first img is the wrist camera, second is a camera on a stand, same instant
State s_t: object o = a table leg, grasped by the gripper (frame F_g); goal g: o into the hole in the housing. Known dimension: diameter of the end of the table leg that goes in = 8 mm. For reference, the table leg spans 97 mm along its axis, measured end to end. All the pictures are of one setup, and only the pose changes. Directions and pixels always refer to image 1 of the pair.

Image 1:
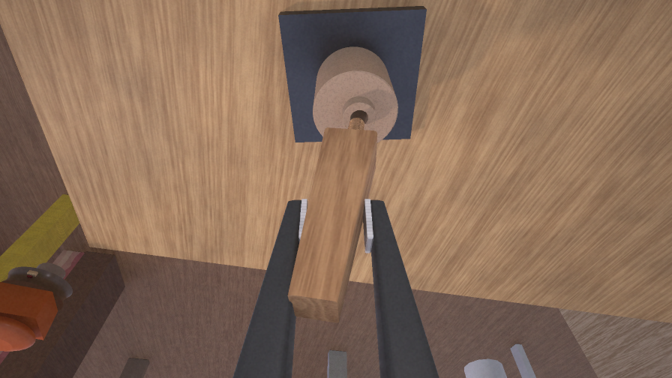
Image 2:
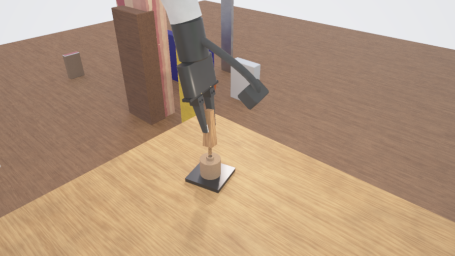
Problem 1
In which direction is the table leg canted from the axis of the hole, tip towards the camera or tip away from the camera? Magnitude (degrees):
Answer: Towards, 4°

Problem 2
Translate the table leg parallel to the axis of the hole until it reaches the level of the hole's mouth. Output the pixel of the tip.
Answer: [356, 120]

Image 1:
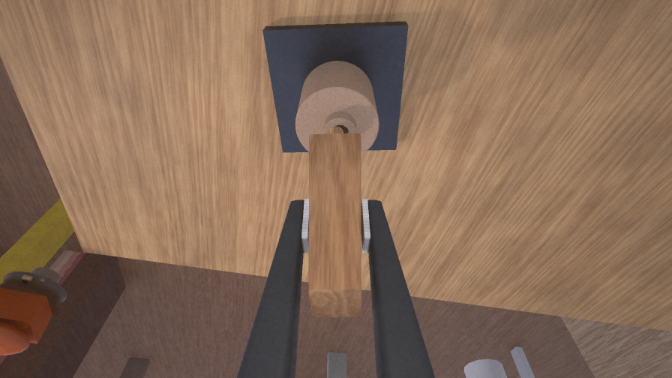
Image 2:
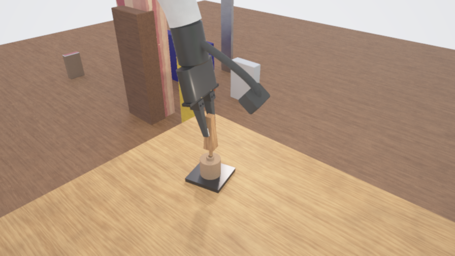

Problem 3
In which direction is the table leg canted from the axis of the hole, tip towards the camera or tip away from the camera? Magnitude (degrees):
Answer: 0°

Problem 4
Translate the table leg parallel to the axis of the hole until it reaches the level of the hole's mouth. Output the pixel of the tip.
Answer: [335, 132]

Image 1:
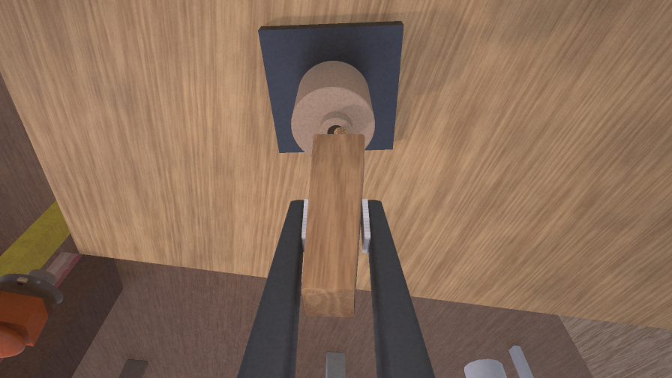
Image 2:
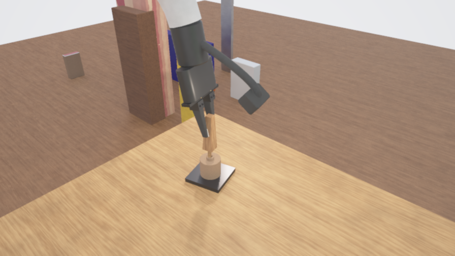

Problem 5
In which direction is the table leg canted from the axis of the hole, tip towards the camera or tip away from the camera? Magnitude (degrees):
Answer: 0°

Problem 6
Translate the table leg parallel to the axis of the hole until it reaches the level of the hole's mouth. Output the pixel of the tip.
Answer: [341, 133]
